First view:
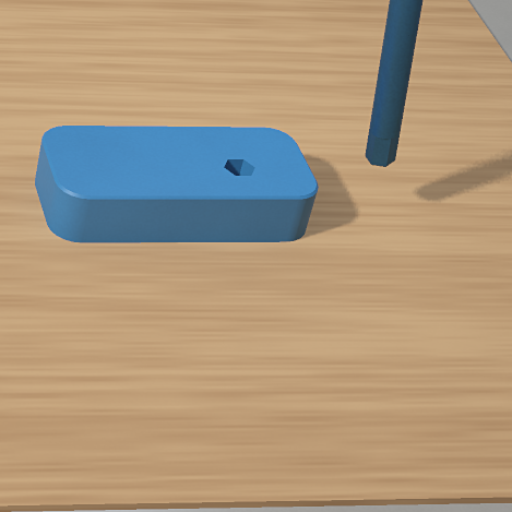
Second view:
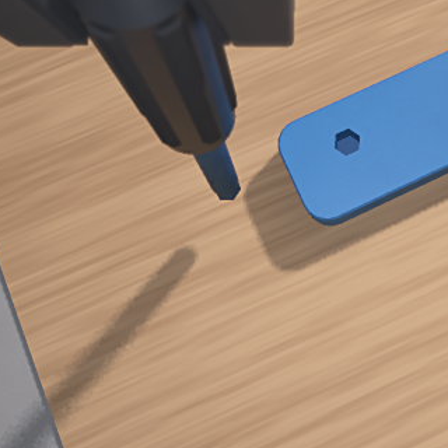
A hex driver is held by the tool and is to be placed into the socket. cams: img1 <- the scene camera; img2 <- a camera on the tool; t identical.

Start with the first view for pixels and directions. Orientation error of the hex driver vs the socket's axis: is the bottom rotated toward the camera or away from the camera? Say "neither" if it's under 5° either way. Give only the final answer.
neither
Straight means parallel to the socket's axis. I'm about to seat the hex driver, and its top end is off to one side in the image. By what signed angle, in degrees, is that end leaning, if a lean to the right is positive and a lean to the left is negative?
-7°
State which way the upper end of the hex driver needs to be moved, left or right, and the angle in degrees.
Right, 7 degrees
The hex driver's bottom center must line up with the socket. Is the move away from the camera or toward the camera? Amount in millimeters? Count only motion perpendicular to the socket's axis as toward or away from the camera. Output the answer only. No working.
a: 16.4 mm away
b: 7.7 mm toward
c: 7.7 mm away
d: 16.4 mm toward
d
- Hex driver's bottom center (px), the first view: (379, 159)
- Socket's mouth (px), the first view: (239, 167)
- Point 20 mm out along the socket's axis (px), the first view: (255, 106)
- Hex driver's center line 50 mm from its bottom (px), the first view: (405, 3)
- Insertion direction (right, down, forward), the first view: [-0.11, 0.77, 0.63]
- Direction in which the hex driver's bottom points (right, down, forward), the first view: [0.03, 0.76, 0.65]
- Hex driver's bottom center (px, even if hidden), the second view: (227, 189)
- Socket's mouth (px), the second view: (347, 142)
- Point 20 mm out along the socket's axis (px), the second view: (343, 126)
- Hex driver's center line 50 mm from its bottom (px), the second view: (207, 143)
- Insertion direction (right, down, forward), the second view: [-0.01, 0.19, 0.98]
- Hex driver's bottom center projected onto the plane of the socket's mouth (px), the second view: (230, 191)
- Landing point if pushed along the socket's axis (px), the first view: (376, 170)
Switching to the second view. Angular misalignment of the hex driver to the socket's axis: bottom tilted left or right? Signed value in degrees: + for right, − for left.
-7
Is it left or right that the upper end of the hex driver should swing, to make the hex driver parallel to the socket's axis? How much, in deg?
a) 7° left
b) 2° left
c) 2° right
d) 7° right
a
